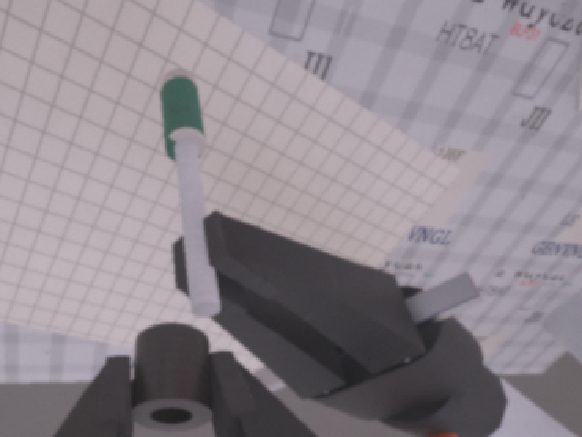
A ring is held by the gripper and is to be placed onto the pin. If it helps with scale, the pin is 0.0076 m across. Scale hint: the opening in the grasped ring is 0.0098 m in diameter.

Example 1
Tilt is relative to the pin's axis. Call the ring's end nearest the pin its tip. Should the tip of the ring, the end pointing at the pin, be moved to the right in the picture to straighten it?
No

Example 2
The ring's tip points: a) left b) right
b

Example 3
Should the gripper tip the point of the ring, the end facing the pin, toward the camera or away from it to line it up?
Toward the camera

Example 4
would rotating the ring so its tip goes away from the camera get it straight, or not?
no

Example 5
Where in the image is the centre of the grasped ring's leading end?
(172, 342)

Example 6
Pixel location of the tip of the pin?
(205, 309)

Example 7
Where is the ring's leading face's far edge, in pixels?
(175, 360)

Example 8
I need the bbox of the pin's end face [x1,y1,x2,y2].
[191, 301, 220, 317]

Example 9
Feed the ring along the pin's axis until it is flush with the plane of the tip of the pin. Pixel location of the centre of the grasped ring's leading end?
(170, 312)

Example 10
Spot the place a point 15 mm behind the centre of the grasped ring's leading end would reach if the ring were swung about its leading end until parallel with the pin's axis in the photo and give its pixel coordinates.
(176, 398)

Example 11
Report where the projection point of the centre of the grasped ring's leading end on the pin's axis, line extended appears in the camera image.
(209, 339)
